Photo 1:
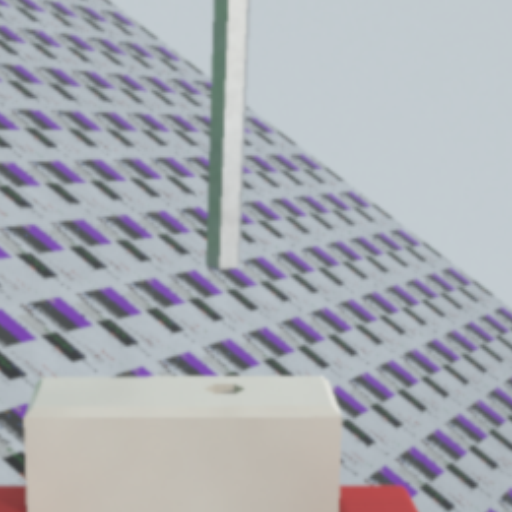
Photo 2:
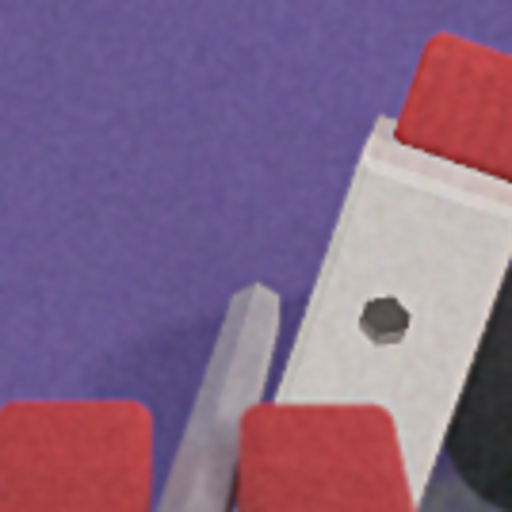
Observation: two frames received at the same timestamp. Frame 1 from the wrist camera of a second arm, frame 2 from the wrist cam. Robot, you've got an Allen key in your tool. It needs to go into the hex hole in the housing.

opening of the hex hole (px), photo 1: (224,388)
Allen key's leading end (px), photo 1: (222,266)
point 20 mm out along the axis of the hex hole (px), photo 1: (225,193)
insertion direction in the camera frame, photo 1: [0.01, 0.95, 0.31]
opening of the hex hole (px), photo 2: (384,321)
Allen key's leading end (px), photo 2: (256,308)
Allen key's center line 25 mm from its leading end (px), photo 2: (235,377)
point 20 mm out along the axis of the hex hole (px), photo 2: (369,377)
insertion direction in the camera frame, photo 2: [0.15, -0.21, 0.97]
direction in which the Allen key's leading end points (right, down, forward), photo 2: [0.10, -0.20, 0.97]
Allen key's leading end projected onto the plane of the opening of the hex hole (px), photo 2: (270,280)
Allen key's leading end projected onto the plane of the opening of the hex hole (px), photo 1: (222,366)
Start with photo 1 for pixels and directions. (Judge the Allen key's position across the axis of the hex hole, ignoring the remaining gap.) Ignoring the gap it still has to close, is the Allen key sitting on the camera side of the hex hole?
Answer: No
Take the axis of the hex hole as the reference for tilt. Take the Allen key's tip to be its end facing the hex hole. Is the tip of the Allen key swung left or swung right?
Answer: It's swung left.
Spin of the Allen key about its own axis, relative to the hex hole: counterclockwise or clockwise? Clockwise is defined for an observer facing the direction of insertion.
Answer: counterclockwise
